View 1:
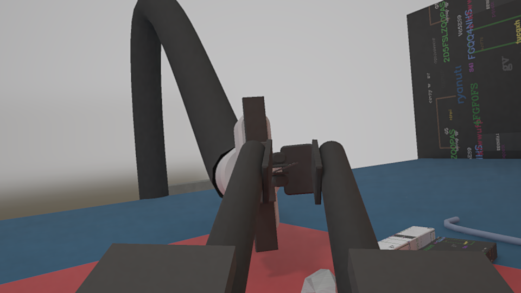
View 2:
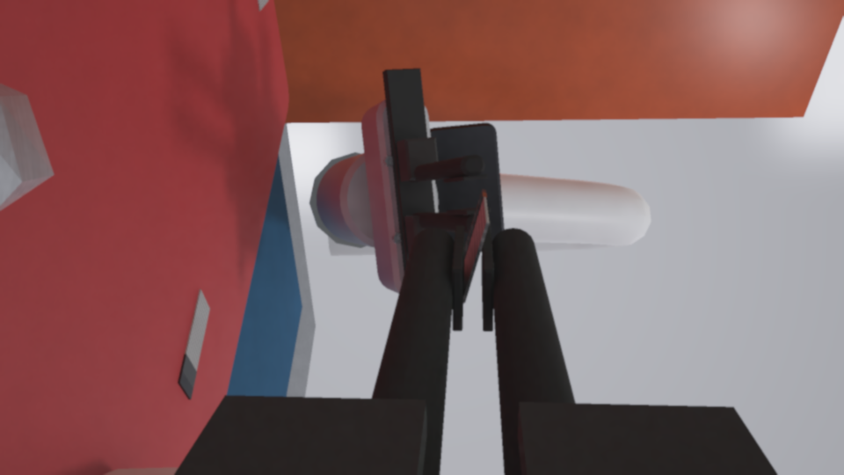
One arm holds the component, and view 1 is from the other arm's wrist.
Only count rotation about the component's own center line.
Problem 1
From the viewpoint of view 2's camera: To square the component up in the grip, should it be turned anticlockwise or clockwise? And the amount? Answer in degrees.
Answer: 16 deg anticlockwise
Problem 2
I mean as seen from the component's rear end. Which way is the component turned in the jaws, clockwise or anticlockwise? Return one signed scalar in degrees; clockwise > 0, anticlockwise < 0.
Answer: 16
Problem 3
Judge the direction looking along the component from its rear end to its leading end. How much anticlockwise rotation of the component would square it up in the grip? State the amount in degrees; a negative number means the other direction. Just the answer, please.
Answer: 16
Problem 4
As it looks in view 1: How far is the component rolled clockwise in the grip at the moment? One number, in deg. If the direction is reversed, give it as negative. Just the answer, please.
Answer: -16
